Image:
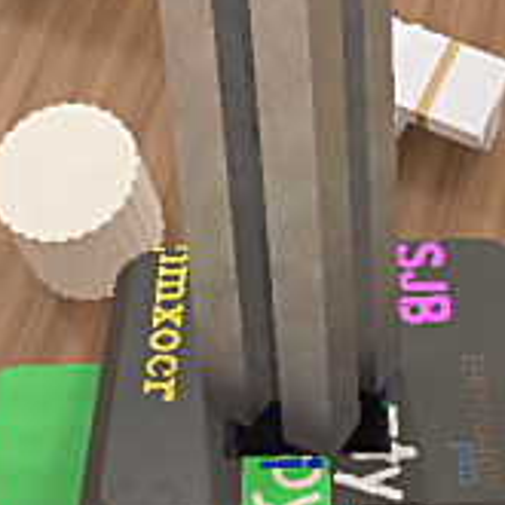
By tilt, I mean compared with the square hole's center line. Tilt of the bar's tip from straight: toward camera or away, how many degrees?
Toward, 2°

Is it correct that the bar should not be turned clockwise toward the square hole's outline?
Yes

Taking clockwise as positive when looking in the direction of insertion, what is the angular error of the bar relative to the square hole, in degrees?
30°

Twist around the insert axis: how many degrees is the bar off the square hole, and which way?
30°, clockwise

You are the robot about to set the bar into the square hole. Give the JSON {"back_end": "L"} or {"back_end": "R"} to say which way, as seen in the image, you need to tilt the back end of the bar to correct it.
{"back_end": "R"}

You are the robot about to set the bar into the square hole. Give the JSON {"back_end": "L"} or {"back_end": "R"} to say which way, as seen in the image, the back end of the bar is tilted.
{"back_end": "L"}
